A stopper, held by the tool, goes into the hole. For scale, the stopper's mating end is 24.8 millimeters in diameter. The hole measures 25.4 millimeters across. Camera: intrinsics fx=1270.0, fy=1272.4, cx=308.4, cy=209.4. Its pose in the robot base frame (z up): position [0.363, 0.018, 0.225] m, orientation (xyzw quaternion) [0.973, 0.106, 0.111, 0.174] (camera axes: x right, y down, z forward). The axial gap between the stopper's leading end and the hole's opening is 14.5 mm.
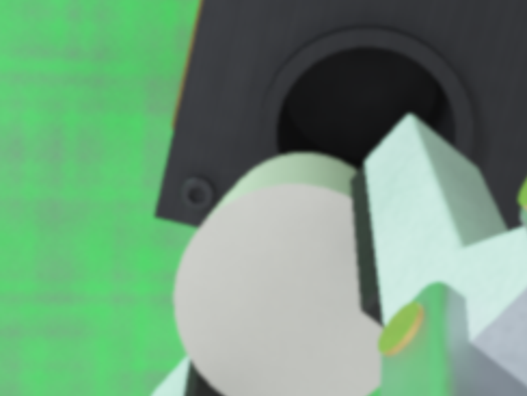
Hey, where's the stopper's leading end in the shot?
(304, 238)
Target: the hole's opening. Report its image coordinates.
(365, 135)
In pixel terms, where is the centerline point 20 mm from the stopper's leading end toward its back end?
(298, 276)
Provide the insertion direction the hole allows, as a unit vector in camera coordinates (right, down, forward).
[0.01, -0.32, 0.95]
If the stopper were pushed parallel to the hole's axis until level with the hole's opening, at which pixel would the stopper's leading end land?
(305, 203)
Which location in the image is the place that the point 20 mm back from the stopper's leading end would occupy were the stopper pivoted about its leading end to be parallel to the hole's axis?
(301, 296)
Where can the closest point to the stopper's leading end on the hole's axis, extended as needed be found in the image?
(369, 165)
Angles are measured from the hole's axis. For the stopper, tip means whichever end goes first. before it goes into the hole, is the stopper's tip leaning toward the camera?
no
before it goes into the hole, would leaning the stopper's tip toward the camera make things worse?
no
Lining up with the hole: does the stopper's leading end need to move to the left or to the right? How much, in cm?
Right, 0.9 cm
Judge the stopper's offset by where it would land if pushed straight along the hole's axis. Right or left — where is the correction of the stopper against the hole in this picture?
Right
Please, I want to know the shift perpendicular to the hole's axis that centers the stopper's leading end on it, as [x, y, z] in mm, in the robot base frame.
[5.6, 11.9, 1.1]
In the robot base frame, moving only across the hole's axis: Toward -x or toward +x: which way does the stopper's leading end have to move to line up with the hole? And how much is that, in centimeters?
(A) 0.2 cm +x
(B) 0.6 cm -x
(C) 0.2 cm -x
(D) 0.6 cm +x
D
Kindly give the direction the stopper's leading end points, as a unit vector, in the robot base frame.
[0.24, -0.12, -0.96]
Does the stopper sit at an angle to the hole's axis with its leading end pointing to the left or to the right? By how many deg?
Right, 1°
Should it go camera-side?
Yes.
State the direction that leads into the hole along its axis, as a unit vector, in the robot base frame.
[0.20, 0.00, -0.98]
